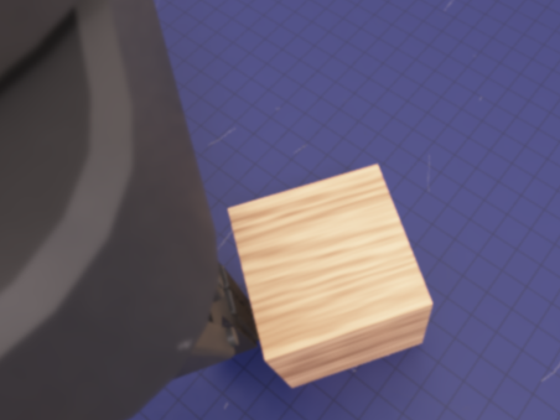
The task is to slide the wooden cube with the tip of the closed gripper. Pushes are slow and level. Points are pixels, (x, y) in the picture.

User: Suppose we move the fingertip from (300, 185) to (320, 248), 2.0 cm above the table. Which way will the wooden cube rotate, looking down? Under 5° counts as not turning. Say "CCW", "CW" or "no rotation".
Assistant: no rotation
